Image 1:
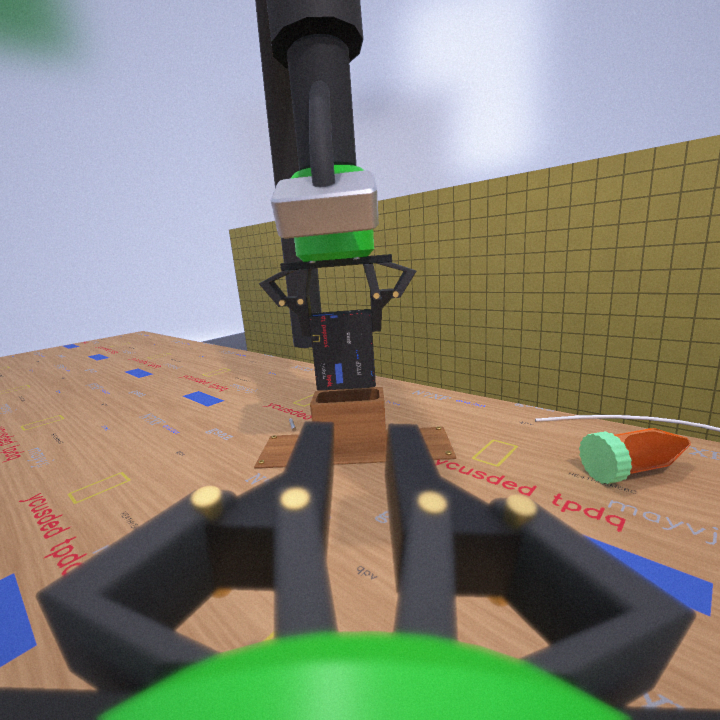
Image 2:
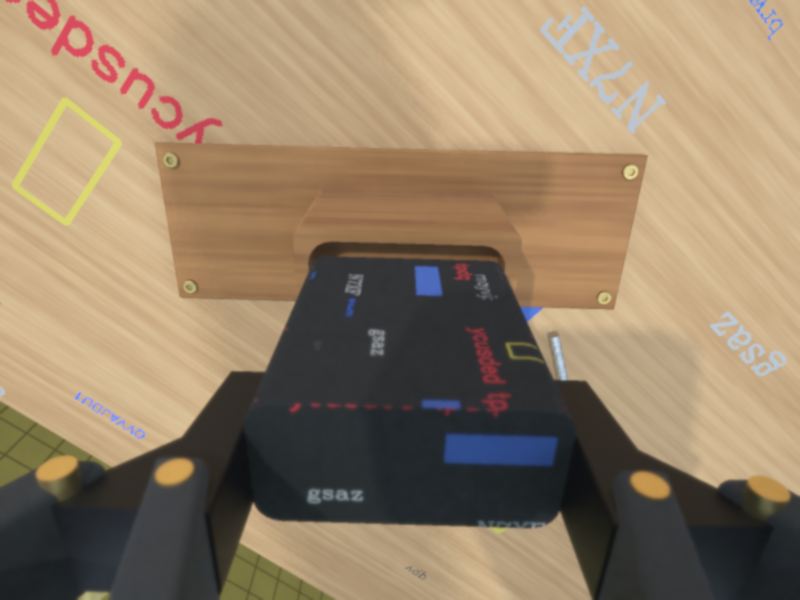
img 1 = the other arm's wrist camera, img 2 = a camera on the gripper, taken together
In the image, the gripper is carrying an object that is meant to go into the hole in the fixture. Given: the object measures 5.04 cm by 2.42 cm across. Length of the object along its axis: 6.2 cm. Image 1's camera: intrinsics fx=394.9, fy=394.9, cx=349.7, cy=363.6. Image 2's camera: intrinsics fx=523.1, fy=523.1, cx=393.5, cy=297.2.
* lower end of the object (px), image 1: [346, 384]
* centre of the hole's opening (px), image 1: [347, 395]
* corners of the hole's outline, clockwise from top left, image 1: [318, 391], [378, 388], [379, 399], [314, 403]
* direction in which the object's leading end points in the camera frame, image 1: [0.08, 0.96, 0.26]
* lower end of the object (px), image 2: [406, 300]
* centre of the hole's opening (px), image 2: [405, 291]
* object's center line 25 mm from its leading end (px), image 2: [406, 348]
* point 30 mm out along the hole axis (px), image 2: [406, 343]
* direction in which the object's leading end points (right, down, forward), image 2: [0.02, -0.42, 0.91]
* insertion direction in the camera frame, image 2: [0.02, -0.42, 0.91]
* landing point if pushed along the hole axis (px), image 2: [405, 284]
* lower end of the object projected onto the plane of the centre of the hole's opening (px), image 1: [347, 396]
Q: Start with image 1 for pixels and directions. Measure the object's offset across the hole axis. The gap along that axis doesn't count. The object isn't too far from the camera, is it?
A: No, it isn't.
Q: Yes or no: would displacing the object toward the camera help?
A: No
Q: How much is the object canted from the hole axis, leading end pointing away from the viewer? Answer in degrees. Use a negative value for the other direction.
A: 0
